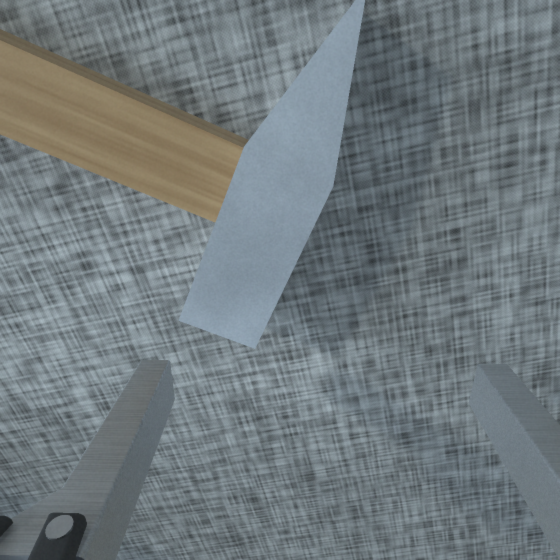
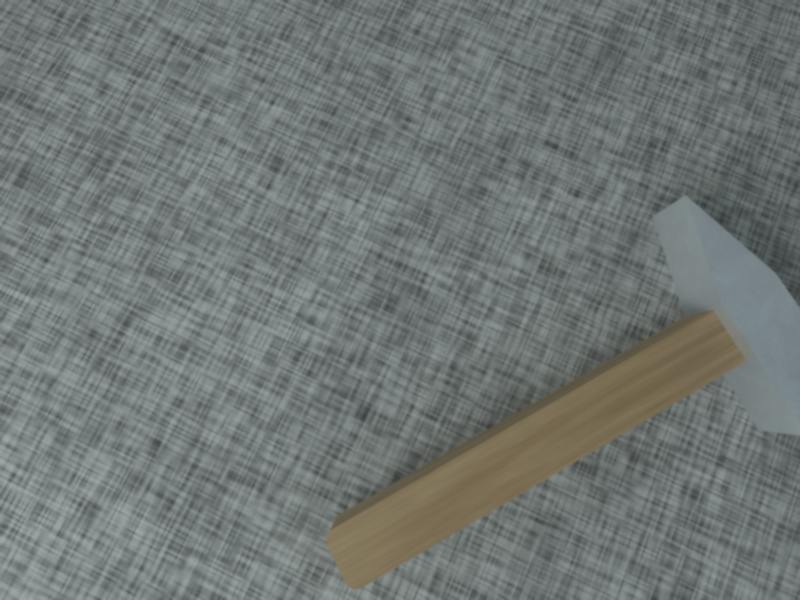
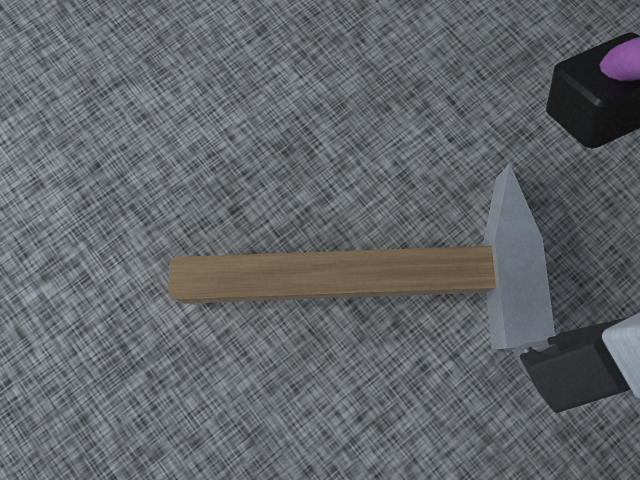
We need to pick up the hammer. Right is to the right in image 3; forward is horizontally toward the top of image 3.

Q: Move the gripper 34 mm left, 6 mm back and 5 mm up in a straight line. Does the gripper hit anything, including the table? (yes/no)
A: no
